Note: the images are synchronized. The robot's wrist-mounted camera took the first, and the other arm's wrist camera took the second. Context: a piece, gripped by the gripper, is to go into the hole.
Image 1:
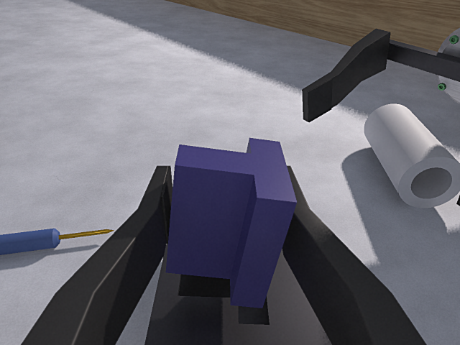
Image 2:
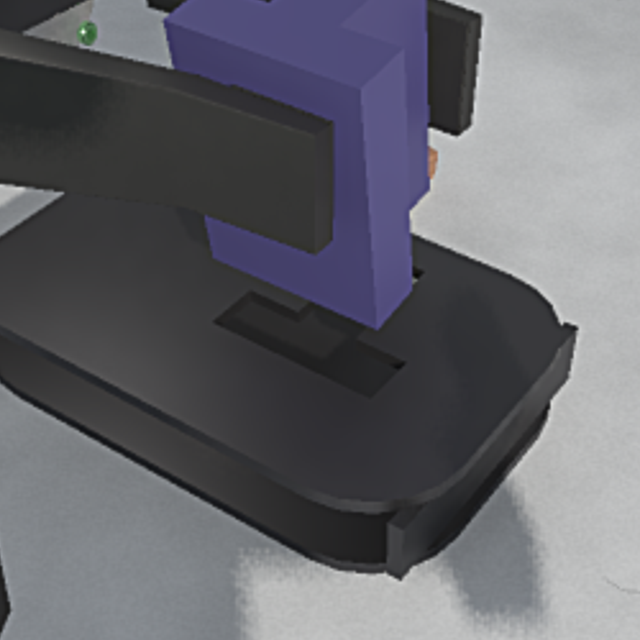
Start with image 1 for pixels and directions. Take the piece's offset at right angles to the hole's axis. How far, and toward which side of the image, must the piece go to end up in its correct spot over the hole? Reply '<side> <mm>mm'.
right 4mm
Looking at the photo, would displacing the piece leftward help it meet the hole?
No
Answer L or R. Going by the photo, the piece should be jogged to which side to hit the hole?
R
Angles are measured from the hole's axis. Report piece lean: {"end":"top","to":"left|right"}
{"end":"top","to":"right"}
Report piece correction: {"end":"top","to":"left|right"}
{"end":"top","to":"left"}
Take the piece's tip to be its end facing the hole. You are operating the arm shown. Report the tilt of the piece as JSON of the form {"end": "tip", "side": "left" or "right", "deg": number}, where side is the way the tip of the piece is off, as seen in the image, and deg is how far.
{"end": "tip", "side": "left", "deg": 6}
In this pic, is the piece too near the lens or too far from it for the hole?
Too near
